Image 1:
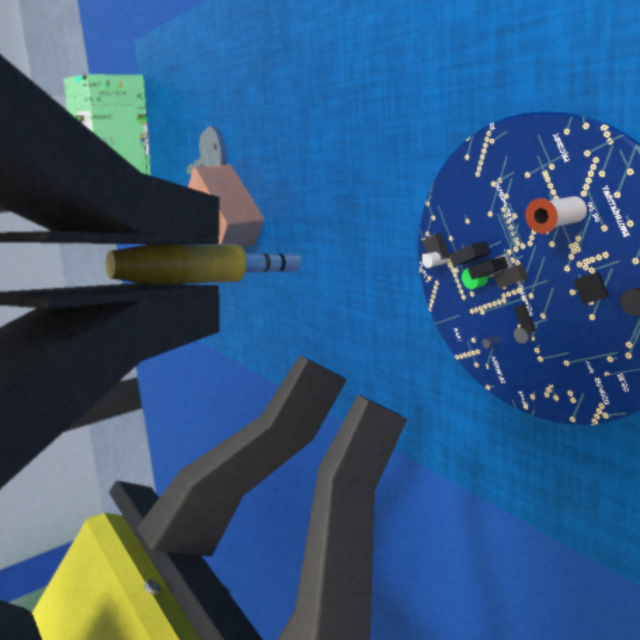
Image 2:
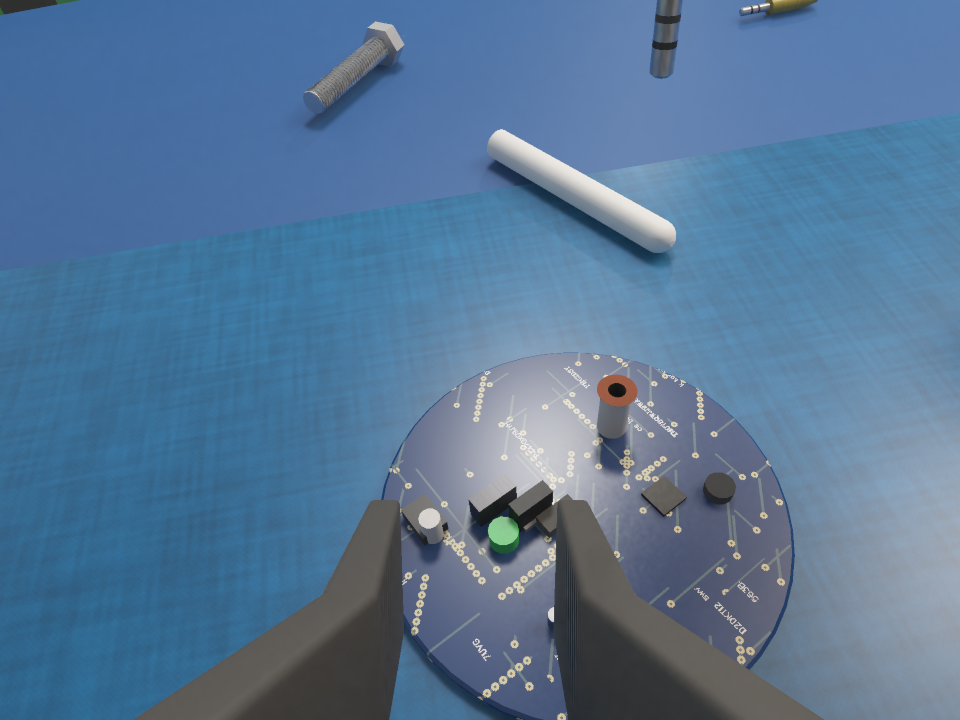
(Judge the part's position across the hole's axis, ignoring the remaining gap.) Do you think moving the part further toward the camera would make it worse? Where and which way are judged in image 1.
No
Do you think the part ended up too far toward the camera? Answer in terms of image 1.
No
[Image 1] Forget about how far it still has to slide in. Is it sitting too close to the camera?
No
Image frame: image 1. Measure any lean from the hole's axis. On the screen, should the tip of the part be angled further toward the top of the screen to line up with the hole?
Yes
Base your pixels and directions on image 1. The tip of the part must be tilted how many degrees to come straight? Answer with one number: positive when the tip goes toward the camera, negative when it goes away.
+4°
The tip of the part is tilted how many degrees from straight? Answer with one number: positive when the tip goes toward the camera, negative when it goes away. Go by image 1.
-4°
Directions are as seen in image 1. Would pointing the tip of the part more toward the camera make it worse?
No
